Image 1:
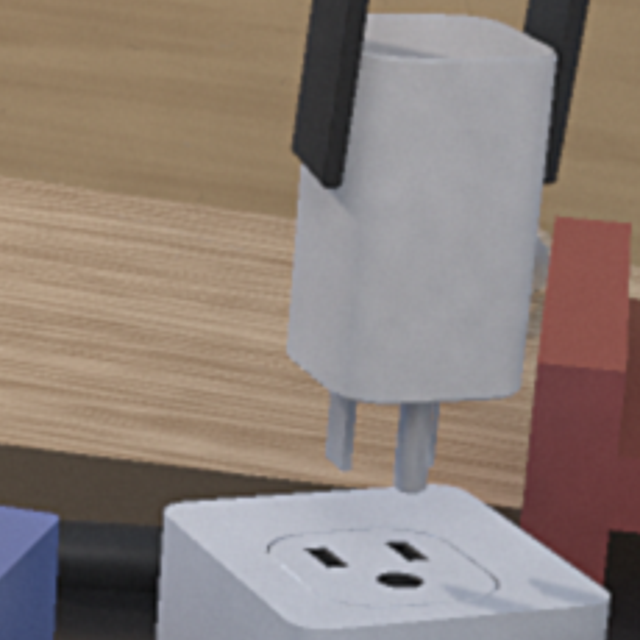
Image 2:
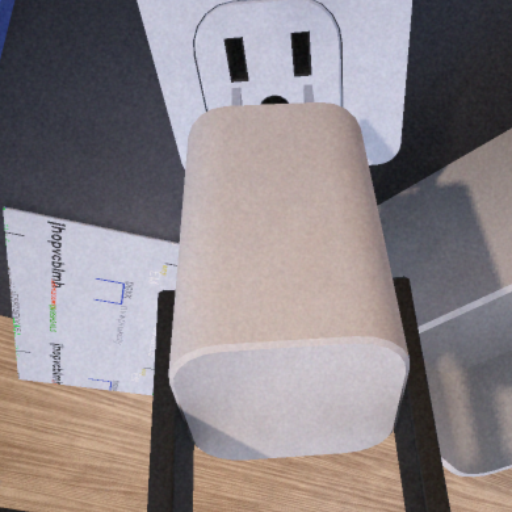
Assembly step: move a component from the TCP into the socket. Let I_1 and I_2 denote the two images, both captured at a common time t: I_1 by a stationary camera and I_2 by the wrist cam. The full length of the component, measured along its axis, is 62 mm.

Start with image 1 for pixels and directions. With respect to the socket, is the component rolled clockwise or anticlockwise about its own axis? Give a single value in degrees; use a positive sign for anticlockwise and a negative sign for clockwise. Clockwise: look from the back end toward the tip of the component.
-3

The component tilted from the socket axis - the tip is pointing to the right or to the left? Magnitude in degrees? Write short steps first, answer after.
Tip at (393, 475)
50 mm back along its center line: (425, 126)
If it were straight, that would be at (423, 124)
The difference has a component of 2.2 px to the right
At about 7.4 px/mm, that's 2.2 / 7.4 = 0.3 mm
Its back end leans asin(0.3 / 50) = 0° that way
So: 0°

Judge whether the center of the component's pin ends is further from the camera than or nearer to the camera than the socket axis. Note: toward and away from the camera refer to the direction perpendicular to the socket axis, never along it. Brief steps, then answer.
Image 1: tip at (393, 475), socket at (382, 566)
Image 2: tip at (274, 127), socket at (272, 83)
Let g be the gap along the axis, d the offset away from image 1's camera, and s the offset to the right in image 1
s ≈ 0.4 mm
In image 1 it looks 12.9 mm out along the axis: 0.94 g + 0.34 d = 12.9
In image 2 it looks 7.5 mm out along the axis: 0.47 g - 0.81 d + 0.36 s = 7.5
Solving: g = 14.1 mm, d = -0.9 mm
So: Nearer

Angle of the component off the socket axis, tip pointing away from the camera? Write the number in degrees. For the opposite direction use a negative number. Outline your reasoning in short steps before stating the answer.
Tip at (393, 475)
50 mm back along its center line: (425, 126)
If it were straight, that would be at (423, 124)
The difference has a component of 1.0 px nearer to the camera
At about 1.56 px/mm, that's 1.0 / 1.56 = 0.6 mm
Its back end leans asin(0.6 / 50) = 1° that way, so its tip points further from the camera
So: 1
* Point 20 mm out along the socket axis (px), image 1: (393, 432)
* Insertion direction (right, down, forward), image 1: [-0.07, 0.93, 0.35]
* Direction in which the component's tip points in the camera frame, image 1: [-0.08, 0.93, 0.36]
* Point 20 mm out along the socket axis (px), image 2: (275, 140)
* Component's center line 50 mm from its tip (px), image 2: (288, 334)
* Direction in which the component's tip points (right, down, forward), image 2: [-0.08, -0.82, 0.56]
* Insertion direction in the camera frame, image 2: [-0.08, -0.81, 0.58]
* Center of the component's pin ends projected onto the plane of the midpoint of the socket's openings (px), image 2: (272, 88)
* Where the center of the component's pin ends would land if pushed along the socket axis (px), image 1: (385, 568)

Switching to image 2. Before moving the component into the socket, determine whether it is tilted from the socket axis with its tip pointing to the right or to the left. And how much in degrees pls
0°
